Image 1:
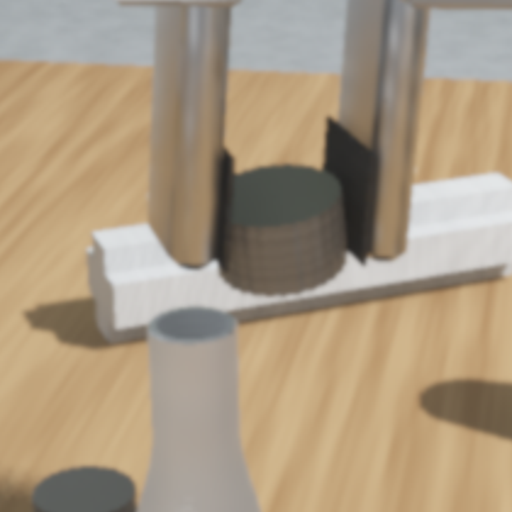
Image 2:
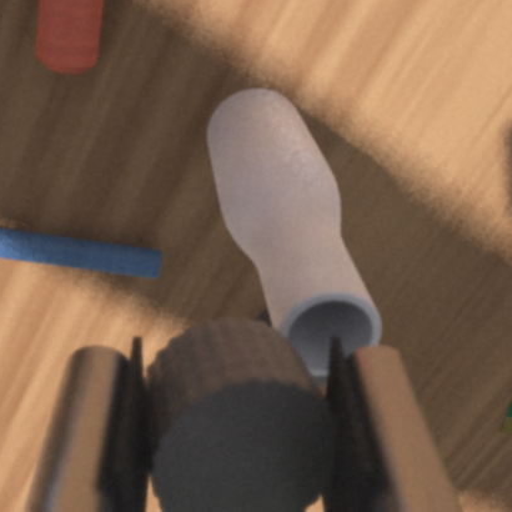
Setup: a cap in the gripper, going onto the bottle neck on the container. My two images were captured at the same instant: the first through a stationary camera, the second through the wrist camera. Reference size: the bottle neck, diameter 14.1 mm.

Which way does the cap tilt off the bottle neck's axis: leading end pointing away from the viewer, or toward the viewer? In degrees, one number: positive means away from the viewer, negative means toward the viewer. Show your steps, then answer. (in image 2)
Leading end at [223, 391]
10 mm back along its center line: [243, 448]
If it were straight, that would be at [232, 457]
The difference has a component of 5.4 px toward the viewer
At about 6.76 px/mm, that's 5.4 / 6.76 = 0.8 mm
Its back end leans asin(0.8 / 10) = 5° that way, so its leading end points away from the viewer
Final answer: 5
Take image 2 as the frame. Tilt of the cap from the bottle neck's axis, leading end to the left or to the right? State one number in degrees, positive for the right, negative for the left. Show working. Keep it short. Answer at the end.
Leading end at [223, 391]
10 mm back along its center line: [243, 448]
If it were straight, that would be at [232, 457]
The difference has a component of 13.5 px to the right
At about 9.27 px/mm, that's 13.5 / 9.27 = 1.5 mm
Its back end leans asin(1.5 / 10) = 9° that way, so its leading end points to the left
Final answer: -9
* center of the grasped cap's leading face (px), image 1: [282, 262]
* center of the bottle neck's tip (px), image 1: [192, 323]
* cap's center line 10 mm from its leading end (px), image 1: [276, 207]
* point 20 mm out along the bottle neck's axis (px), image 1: [188, 203]
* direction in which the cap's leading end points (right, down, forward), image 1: [0.08, 0.87, 0.49]
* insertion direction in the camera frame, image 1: [0.00, 0.93, 0.37]
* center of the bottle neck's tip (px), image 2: [330, 336]
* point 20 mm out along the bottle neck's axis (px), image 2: [375, 456]
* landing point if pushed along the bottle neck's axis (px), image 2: [217, 348]
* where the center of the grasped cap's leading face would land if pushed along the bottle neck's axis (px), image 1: [283, 309]
